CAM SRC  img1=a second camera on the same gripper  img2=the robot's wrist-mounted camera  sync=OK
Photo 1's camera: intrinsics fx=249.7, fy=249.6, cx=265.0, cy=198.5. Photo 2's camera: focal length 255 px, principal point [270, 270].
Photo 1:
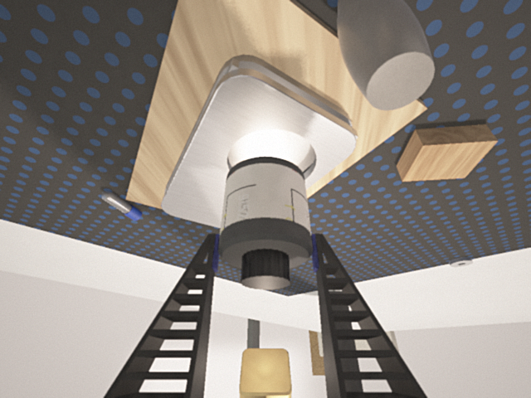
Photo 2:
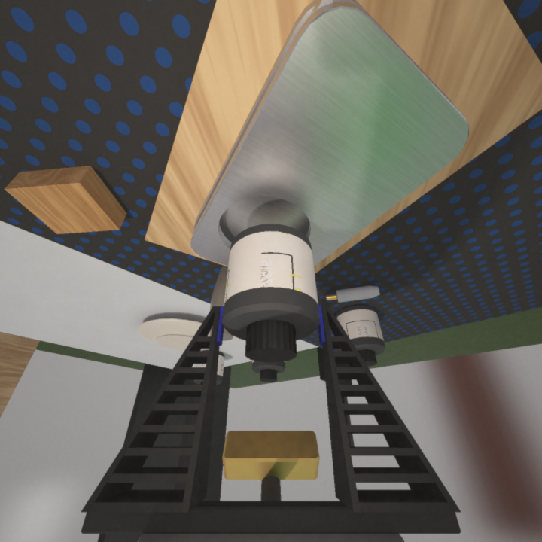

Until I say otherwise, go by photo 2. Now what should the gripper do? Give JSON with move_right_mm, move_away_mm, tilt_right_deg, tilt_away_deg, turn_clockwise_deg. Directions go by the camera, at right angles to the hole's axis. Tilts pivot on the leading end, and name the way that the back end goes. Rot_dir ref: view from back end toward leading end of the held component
{"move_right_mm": -3.8, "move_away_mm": 0.0, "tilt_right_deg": 0, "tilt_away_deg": 0, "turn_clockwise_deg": 0}
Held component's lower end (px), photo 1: [265, 180]
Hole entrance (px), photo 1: [271, 164]
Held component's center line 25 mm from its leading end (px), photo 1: [265, 218]
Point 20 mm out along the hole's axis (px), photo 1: [272, 191]
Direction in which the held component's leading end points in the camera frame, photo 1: [0.00, -0.83, 0.56]
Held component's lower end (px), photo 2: [271, 249]
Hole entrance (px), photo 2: [264, 233]
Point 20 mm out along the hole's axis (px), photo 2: [264, 260]
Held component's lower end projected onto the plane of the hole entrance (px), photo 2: [271, 233]
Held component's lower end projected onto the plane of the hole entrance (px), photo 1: [265, 164]

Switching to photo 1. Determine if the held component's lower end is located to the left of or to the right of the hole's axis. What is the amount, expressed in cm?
0.4 cm left

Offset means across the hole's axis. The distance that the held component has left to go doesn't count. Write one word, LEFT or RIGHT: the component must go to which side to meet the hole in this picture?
RIGHT

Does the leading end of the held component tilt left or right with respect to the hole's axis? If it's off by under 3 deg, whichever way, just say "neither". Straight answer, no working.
neither
